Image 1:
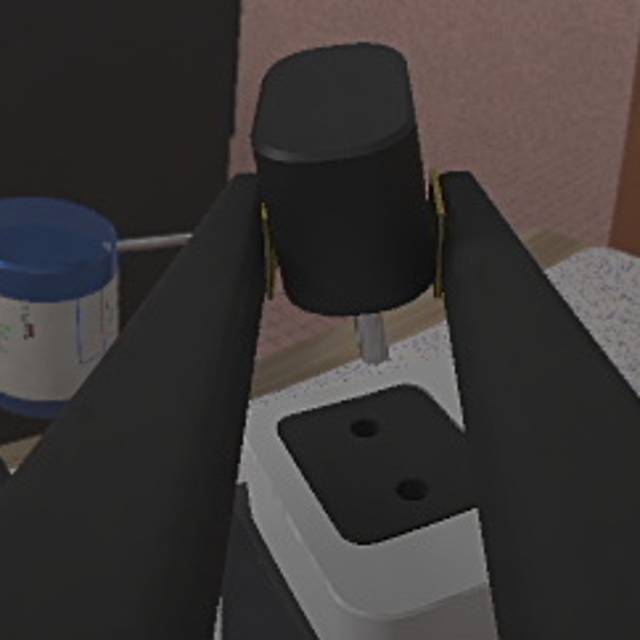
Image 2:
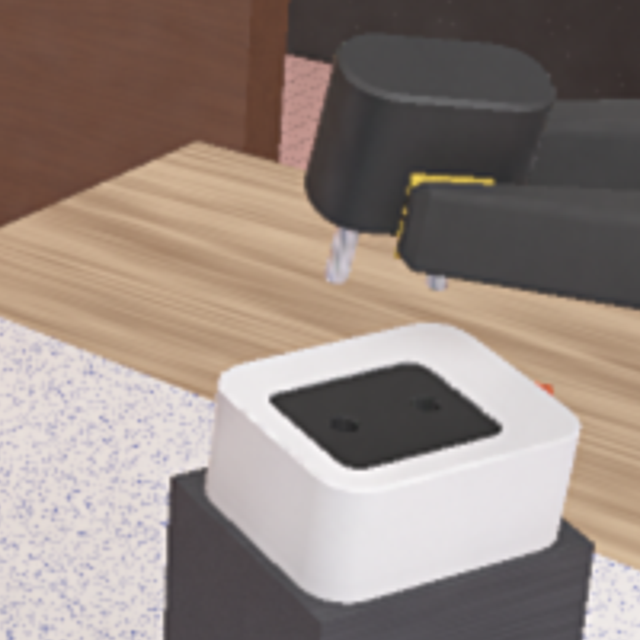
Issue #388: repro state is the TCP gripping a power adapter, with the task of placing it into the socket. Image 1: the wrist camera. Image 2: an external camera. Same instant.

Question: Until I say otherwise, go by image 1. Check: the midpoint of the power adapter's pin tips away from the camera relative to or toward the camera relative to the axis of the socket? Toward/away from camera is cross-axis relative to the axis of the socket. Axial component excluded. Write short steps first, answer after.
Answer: Image 1: tip at (373, 321), socket at (387, 457)
Image 2: tip at (385, 282), socket at (384, 413)
Let g be the gap along the axis, d the offset away from image 1's camera, and s the offset to the right in image 1
s ≈ -1.8 mm
In image 1 it looks 24.0 mm out along the axis: 0.7 g + 0.71 d + 0.01 s = 24.0
In image 2 it looks 23.8 mm out along the axis: 0.86 g - 0.14 d + 0.49 s = 23.8
Solving: g = 29.5 mm, d = 4.8 mm
Final answer: away
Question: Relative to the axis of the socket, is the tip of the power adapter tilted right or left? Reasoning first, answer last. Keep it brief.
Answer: Tip at (373, 321)
30 mm back along its center line: (347, 177)
If it were straight, that would be at (369, 168)
The difference has a component of 21.8 px left
At about 6.66 px/mm, that's 21.8 / 6.66 = 3.3 mm
Its back end leans asin(3.3 / 30) = 6° that way, so its tip points right
Final answer: right
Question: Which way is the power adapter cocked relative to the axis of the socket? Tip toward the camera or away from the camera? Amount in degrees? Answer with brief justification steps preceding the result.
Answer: If it were straight, the power adapter would be seen about 54° from end-on
It's seen about 50° from end-on
Its back end leans 54 - 50 = 4° toward the camera, so its tip points away from the camera
Final answer: away, 4°
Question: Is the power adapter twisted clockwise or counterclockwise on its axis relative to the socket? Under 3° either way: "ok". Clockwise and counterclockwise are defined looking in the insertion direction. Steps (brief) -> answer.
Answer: Across its tip, its midline runs from (361, 322) to (386, 320)
Matched to the socket, that would run from (362, 325) to (385, 317)
So it's rolled about 23° clockwise
Final answer: clockwise
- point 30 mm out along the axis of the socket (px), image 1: (385, 334)
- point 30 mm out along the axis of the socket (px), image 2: (408, 275)
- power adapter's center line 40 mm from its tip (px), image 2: (439, 93)
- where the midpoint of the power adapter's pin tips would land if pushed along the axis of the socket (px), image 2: (363, 417)
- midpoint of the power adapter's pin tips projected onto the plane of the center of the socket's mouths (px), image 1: (377, 441)
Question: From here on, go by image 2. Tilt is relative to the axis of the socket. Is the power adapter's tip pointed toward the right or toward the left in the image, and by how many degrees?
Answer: Toward the left, 6°
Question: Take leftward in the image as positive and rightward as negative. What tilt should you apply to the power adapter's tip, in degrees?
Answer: -6°
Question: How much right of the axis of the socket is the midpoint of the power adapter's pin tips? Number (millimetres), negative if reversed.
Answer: -3.8
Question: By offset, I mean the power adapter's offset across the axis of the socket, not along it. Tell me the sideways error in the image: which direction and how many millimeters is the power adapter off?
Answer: Left, 3.8 mm
